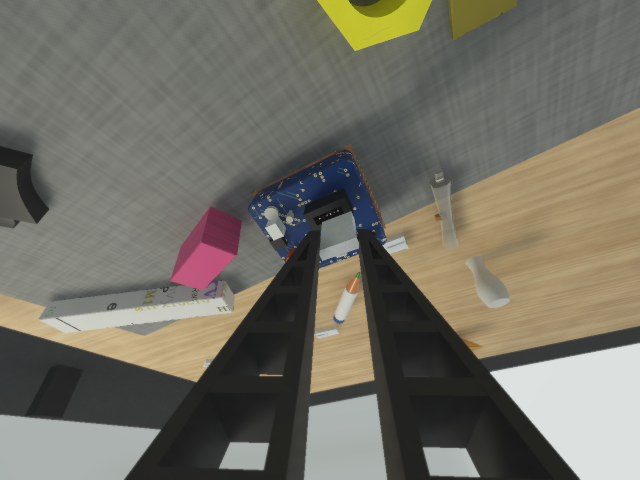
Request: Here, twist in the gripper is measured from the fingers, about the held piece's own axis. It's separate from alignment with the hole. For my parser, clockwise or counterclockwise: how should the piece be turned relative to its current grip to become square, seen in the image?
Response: clockwise

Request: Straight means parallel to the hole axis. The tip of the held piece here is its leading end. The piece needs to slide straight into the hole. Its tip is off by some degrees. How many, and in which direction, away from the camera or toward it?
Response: 3.0 degrees, away from the camera.

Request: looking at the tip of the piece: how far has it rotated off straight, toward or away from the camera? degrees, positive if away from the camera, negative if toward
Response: +3.0°

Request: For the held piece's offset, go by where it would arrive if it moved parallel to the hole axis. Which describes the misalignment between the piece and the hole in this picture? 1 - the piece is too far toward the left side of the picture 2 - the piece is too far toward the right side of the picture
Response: 2
